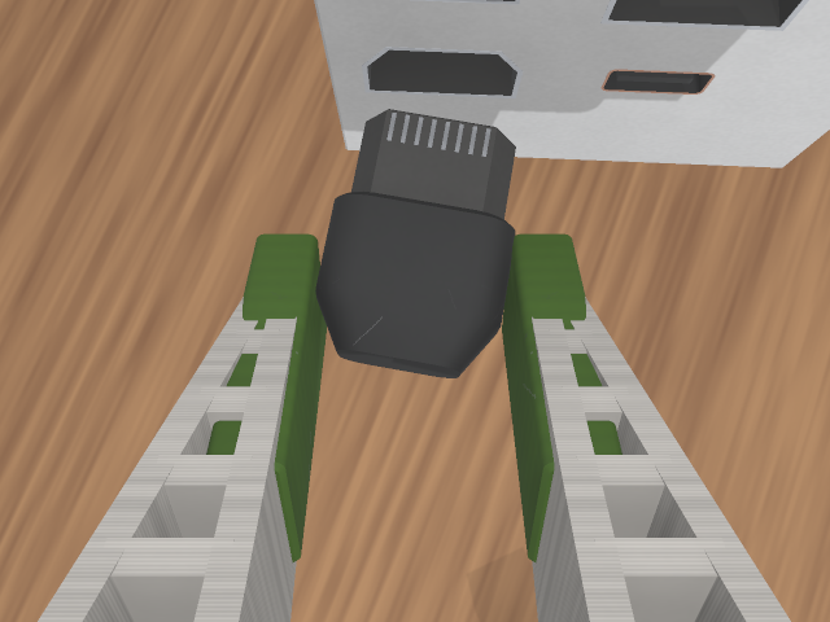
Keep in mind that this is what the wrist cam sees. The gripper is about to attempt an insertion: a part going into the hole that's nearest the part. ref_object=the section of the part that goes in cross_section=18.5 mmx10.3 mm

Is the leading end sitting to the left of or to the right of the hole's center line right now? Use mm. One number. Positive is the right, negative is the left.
0
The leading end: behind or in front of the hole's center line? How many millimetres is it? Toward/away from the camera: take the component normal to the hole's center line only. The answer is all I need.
in front, 4 mm
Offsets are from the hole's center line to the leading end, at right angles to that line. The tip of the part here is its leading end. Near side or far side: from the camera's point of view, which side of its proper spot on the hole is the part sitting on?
Near side
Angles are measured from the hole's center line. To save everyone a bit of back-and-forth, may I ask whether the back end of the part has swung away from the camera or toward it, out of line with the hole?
Toward
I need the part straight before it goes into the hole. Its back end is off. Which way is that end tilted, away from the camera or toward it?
Toward the camera.
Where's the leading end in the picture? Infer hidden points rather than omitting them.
(440, 135)
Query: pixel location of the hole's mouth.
(442, 73)
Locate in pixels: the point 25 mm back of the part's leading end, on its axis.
(403, 333)
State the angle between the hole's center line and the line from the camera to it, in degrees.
63 deg
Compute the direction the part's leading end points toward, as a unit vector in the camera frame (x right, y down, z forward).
[0.18, -0.96, 0.21]
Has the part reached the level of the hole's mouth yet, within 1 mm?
no
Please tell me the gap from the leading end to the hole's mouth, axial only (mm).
10 mm
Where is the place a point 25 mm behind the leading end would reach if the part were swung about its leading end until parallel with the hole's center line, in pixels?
(432, 337)
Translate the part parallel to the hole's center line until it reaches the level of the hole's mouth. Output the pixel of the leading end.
(443, 59)
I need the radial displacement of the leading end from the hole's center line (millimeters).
4 mm
